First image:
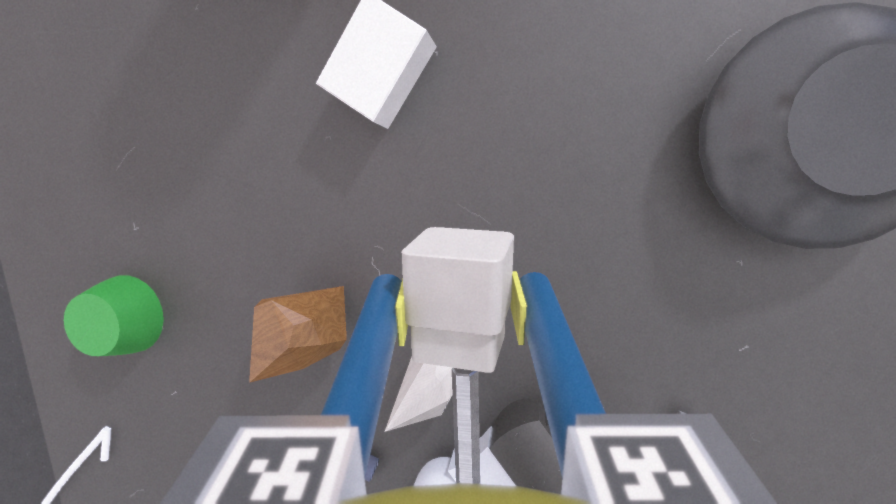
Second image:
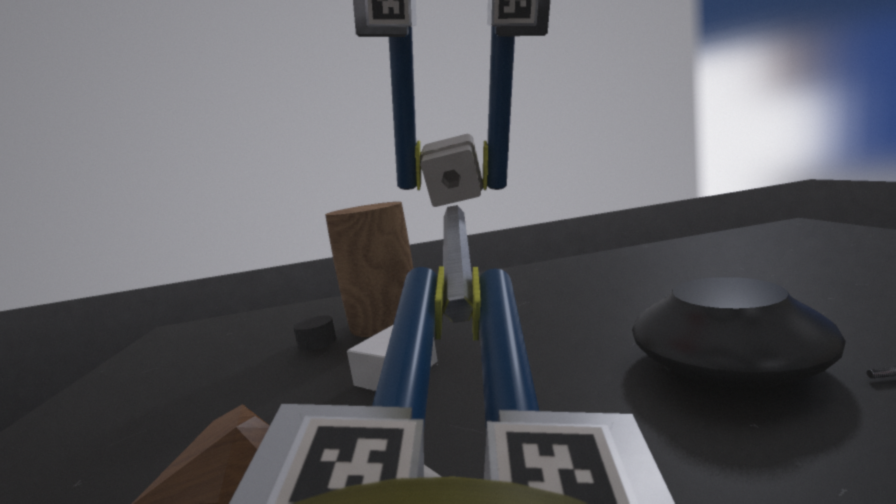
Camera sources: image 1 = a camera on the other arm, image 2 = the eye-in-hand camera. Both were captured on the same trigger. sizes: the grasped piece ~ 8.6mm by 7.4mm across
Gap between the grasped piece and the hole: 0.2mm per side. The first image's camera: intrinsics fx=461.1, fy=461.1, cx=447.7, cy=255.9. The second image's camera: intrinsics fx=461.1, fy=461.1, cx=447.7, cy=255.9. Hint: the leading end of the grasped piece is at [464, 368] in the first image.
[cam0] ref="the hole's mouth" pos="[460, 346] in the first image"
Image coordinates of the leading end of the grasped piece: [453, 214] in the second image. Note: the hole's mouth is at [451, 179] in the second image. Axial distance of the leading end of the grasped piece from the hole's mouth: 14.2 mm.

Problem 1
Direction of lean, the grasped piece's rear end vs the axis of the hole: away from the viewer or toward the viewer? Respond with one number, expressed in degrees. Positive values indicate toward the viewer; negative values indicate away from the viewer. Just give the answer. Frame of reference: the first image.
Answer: 1
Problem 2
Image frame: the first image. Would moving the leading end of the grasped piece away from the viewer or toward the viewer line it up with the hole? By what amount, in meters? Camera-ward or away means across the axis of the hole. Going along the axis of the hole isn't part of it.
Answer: Toward, 0.0109 m
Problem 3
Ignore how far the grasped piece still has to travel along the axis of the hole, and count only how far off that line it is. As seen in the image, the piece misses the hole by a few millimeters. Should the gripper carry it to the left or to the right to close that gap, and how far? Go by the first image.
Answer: To the left, 1.3 mm
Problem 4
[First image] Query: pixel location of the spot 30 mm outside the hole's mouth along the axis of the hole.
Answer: [460, 433]
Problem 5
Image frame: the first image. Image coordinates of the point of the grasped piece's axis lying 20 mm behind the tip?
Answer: [466, 421]
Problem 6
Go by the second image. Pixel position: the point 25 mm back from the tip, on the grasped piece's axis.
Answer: [455, 235]
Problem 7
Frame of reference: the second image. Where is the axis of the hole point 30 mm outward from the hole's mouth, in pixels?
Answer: [449, 200]
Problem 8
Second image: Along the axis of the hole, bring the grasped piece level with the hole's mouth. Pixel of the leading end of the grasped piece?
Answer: [454, 203]
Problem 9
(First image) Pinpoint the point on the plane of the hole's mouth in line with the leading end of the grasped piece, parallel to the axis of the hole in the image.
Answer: [464, 328]
